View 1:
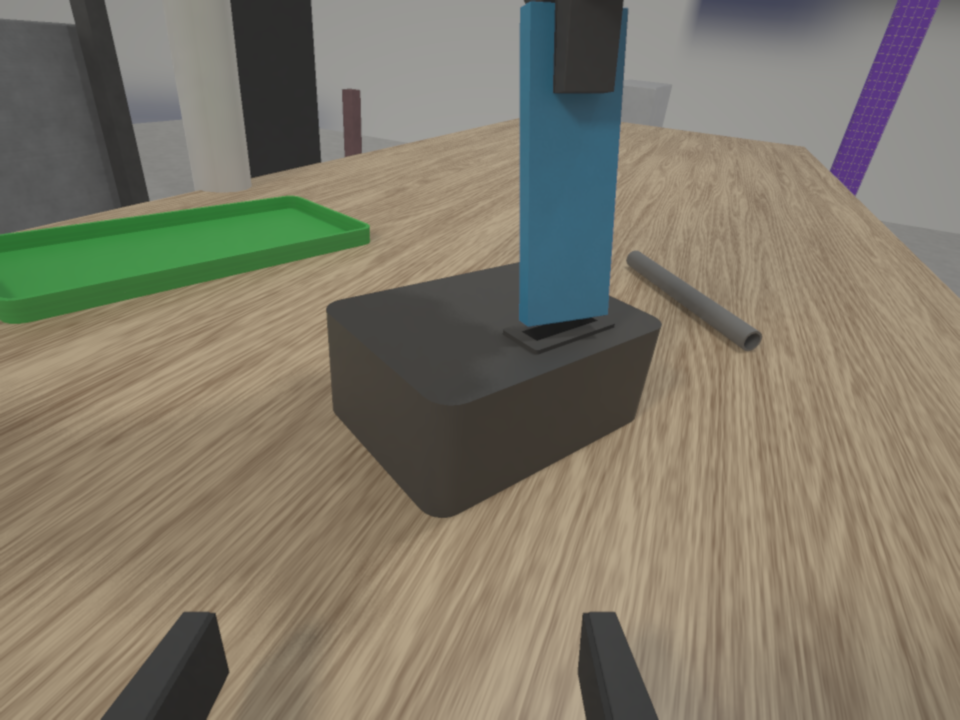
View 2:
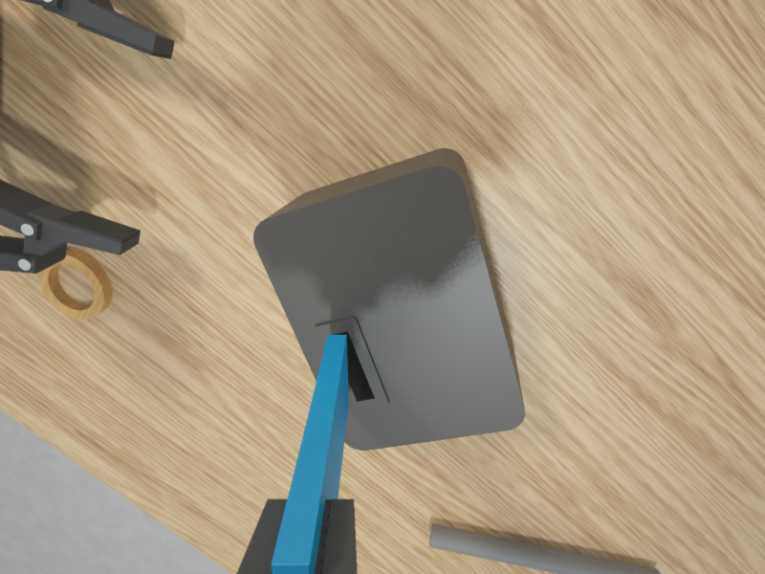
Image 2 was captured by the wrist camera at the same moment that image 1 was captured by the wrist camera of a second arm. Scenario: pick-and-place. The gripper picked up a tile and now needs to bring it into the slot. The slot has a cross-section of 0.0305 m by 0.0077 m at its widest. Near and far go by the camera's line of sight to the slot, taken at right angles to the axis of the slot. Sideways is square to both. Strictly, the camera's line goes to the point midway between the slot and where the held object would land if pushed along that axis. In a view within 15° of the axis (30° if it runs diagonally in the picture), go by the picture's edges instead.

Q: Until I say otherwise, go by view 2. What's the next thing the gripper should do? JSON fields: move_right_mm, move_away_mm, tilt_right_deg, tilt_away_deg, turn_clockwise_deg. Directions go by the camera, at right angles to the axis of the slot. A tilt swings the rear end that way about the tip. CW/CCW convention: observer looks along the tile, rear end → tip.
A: {"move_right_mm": 4.3, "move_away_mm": 0.3, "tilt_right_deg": -8, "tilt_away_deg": 7, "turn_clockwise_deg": -19}
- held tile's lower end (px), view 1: (563, 318)
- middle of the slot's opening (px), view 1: (561, 325)
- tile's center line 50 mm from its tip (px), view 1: (569, 157)
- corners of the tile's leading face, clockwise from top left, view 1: (519, 321), (597, 309), (607, 315), (527, 327)
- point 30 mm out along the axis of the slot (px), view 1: (576, 241)
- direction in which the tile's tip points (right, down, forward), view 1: [0.02, 0.92, 0.38]
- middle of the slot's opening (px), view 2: (352, 367)
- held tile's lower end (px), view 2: (338, 370)
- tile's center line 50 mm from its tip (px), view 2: (321, 471)
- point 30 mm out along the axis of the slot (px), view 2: (330, 421)
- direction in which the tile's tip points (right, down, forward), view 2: [0.00, -0.36, 0.93]
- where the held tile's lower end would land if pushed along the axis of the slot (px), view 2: (342, 362)
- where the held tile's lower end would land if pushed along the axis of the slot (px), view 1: (561, 331)
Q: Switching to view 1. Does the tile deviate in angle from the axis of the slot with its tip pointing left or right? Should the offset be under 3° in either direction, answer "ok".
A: right
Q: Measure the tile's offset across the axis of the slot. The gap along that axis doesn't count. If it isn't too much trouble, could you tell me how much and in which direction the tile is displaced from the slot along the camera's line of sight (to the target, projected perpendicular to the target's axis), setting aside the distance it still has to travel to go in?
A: 4.3 mm toward the camera
